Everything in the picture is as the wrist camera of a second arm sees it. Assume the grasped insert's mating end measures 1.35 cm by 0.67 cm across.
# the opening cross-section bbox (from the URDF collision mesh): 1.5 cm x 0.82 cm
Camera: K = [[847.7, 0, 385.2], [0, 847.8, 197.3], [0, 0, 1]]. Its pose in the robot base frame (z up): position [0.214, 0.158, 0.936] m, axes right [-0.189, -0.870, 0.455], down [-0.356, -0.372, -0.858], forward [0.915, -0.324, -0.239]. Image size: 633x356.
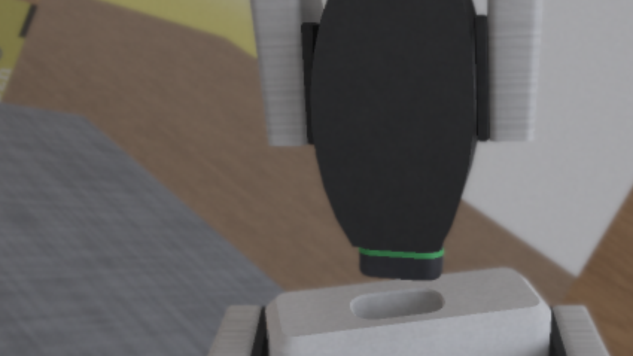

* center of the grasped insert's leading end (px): (400, 272)
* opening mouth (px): (397, 303)
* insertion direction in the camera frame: [0.02, 0.93, 0.37]
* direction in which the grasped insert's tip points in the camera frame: [0.00, 0.96, 0.27]
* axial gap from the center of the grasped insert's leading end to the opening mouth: 7 mm
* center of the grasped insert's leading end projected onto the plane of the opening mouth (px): (401, 310)
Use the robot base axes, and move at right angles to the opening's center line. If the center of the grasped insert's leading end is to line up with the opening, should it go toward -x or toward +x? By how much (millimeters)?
+x, 3 mm
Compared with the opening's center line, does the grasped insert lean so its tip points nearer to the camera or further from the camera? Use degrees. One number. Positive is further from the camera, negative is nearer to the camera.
-6
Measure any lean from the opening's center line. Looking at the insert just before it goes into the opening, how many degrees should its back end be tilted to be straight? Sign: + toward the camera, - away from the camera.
+6°
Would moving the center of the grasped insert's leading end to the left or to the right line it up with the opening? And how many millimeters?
left, 1 mm
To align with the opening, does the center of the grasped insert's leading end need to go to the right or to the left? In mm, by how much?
left, 1 mm
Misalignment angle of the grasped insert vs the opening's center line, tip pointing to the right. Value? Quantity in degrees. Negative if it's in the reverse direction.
-1
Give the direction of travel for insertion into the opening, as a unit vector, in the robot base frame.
[0.00, -0.48, -0.88]
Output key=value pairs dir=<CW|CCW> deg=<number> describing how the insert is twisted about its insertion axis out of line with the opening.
dir=CW deg=22
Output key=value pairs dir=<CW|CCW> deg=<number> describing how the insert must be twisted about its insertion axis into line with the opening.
dir=CCW deg=22
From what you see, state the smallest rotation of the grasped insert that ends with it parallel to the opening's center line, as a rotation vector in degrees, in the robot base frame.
[-2, -5, 3]
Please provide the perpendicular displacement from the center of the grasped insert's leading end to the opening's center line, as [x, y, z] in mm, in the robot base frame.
[2.6, 0.1, -0.1]
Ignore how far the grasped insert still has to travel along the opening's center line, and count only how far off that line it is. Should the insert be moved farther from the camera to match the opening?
Yes
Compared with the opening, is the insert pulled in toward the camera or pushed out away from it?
Pulled in
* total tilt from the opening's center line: 6 degrees
